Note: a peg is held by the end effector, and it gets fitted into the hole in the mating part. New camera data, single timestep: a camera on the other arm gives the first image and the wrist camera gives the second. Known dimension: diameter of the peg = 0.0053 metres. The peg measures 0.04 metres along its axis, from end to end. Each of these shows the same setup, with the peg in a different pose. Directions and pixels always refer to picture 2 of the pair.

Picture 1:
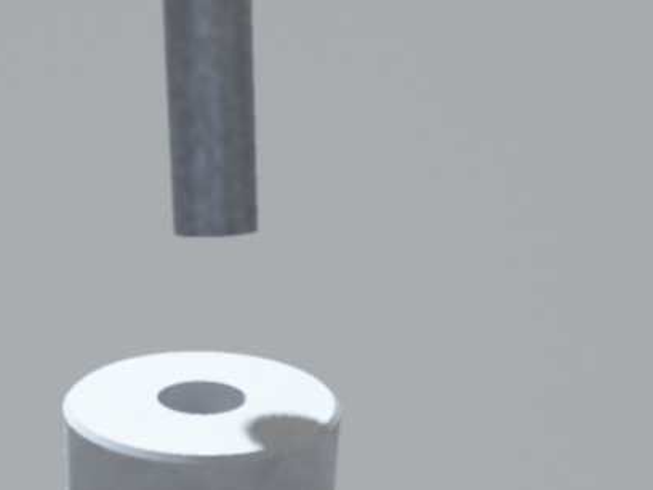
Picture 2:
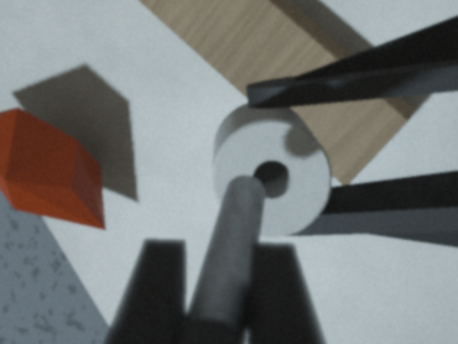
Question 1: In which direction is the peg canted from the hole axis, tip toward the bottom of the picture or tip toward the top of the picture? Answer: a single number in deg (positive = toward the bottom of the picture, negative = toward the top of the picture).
-4

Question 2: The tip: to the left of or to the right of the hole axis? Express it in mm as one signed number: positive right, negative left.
-4.1

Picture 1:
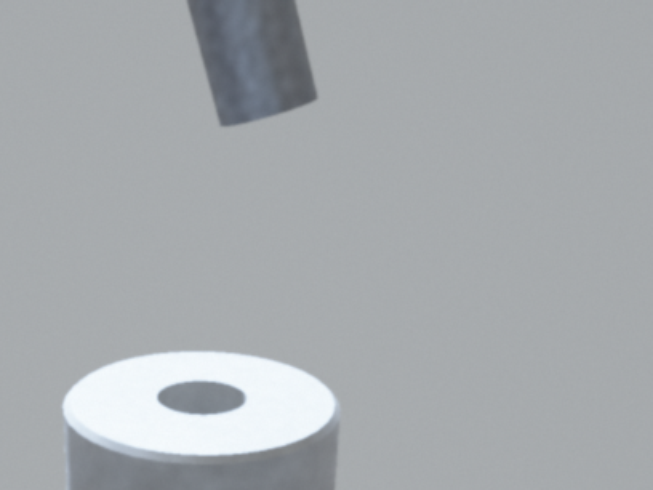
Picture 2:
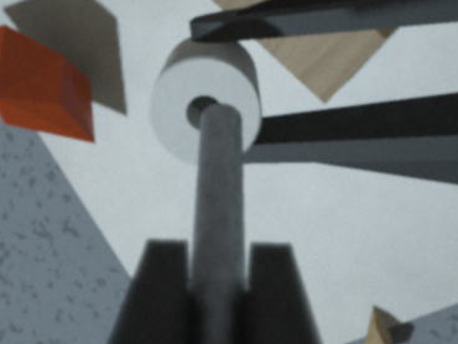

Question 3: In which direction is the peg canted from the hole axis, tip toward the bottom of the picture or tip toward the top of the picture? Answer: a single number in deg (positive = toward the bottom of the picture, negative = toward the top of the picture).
-17

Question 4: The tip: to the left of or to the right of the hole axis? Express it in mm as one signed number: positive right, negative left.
2.8
